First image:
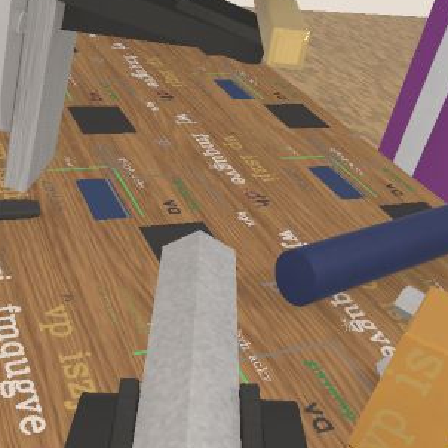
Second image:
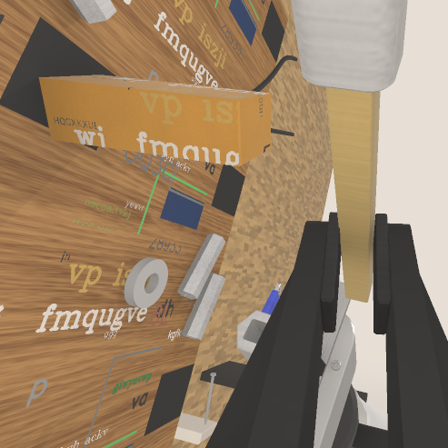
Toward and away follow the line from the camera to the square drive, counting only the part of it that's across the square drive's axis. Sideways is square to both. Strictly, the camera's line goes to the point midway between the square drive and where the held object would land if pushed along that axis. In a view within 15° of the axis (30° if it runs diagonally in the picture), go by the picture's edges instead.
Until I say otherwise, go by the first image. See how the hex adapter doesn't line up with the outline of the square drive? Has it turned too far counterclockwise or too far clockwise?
counterclockwise
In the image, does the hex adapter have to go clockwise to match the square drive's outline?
Yes.
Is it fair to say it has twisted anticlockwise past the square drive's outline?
Yes
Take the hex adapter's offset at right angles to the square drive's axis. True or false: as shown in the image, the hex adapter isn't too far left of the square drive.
False
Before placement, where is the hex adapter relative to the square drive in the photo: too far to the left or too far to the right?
It's too far to the left.
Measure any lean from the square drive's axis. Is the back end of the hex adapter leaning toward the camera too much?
Yes
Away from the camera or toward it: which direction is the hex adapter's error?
Away from the camera.
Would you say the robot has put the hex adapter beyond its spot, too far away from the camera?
Yes
